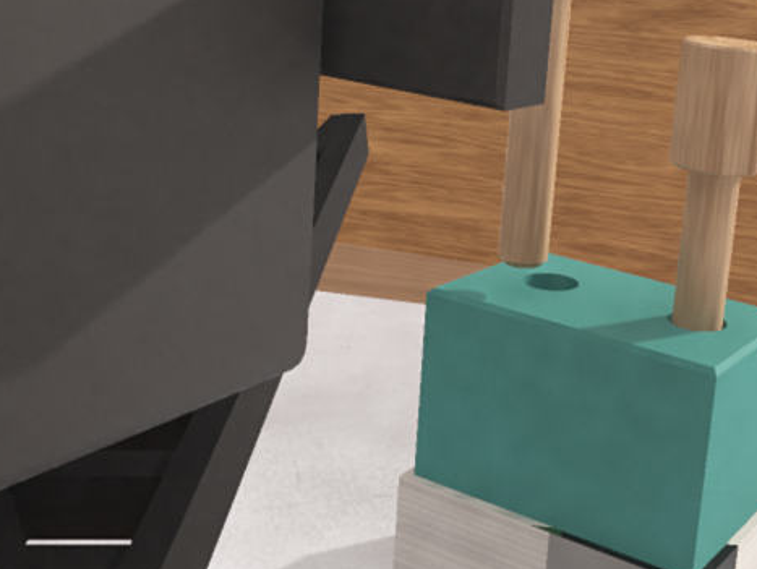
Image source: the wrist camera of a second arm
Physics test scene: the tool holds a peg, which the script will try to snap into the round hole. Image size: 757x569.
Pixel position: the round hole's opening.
(550, 281)
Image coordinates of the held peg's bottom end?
(522, 263)
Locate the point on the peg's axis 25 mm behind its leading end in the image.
(534, 121)
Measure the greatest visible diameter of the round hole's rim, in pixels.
56 px
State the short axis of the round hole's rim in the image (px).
17 px
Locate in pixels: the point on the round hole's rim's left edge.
(522, 279)
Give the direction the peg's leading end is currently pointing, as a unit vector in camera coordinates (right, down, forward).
[-0.10, 0.98, 0.19]
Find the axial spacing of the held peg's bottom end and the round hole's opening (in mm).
4.9 mm
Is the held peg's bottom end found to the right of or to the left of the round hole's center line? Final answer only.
Left
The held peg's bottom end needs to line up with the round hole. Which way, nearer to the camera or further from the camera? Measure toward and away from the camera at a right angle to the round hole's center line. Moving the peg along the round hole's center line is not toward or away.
Further
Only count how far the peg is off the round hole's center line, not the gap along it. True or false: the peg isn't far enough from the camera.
True
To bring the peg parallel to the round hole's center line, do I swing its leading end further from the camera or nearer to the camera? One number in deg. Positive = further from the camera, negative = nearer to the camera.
1
